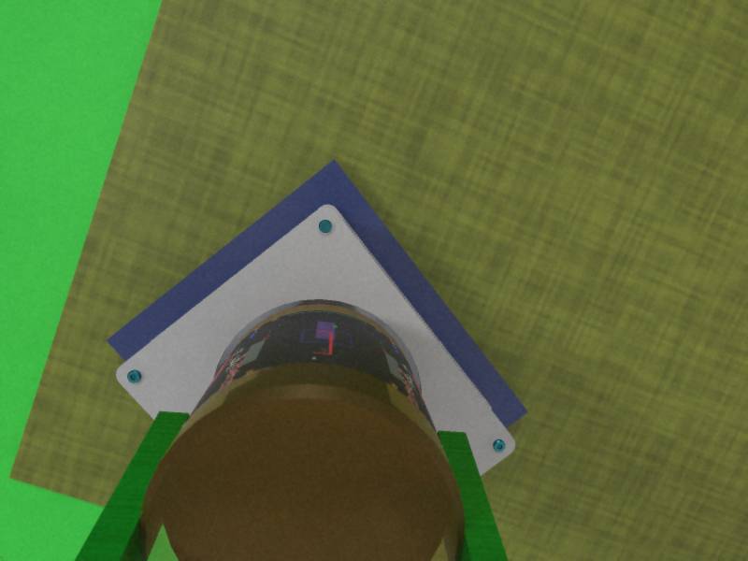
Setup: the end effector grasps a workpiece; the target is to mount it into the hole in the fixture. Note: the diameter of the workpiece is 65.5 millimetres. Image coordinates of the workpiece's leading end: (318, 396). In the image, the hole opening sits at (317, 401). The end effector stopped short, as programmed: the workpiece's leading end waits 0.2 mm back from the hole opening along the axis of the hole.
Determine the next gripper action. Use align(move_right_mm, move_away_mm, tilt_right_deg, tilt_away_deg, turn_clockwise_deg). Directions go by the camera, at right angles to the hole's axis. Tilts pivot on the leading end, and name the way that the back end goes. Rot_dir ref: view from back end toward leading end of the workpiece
align(0.0, 1.9, 0, 0, 0)

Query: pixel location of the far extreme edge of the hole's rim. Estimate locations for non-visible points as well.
(309, 497)

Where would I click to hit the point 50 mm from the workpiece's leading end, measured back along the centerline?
(311, 474)

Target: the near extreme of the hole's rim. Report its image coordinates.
(327, 299)

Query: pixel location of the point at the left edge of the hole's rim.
(211, 394)

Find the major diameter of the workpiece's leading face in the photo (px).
181 px

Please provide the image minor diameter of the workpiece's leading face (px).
170 px

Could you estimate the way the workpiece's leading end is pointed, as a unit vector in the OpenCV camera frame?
[-0.07, -0.17, 0.98]

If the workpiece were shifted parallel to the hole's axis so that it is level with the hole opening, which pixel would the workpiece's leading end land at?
(318, 396)

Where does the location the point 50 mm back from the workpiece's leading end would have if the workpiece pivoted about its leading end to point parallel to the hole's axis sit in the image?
(311, 474)
